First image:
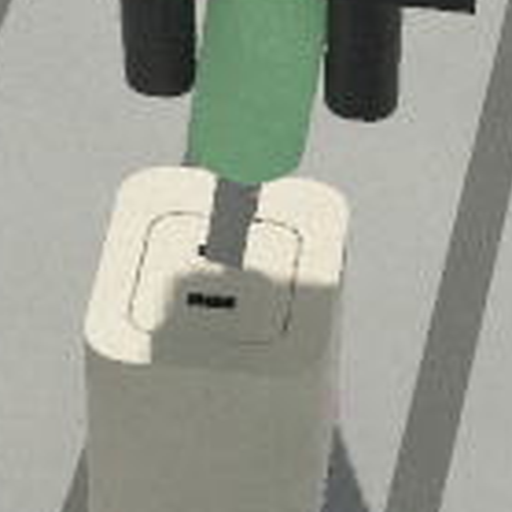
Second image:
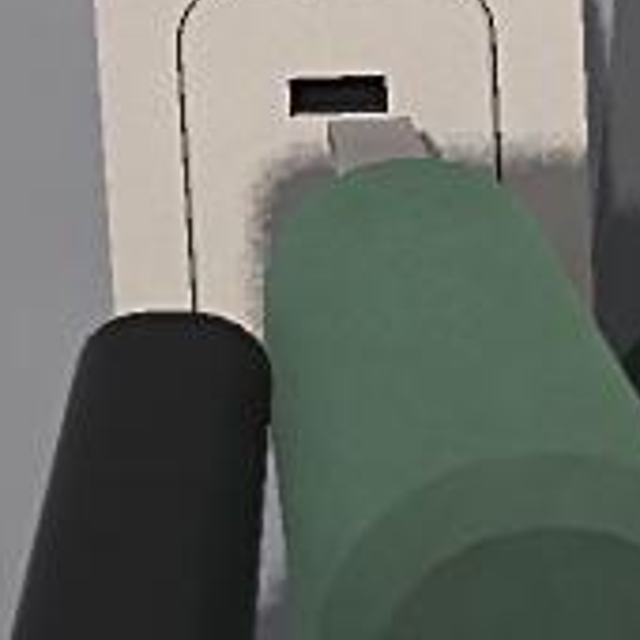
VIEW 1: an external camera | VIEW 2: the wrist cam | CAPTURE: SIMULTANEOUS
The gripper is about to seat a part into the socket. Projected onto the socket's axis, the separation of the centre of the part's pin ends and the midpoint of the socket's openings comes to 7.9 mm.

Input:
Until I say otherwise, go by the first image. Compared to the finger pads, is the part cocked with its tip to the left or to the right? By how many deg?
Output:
left, 6°

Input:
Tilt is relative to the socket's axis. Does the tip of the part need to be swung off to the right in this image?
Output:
Yes.

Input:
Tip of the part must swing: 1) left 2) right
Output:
2
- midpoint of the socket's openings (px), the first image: (216, 276)
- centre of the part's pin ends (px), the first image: (229, 239)
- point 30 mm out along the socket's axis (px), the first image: (219, 125)
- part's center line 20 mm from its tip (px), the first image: (246, 139)
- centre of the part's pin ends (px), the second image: (368, 207)
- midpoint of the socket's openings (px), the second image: (342, 171)
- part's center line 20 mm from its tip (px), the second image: (407, 327)
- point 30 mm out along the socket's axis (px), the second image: (339, 346)
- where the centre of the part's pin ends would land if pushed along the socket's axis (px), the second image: (367, 170)
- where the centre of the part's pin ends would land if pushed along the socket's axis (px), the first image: (228, 277)

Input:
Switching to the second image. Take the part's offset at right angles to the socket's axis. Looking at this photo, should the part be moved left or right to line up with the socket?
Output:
It should be moved left.

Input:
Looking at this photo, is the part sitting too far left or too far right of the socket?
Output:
It's sitting too far right.
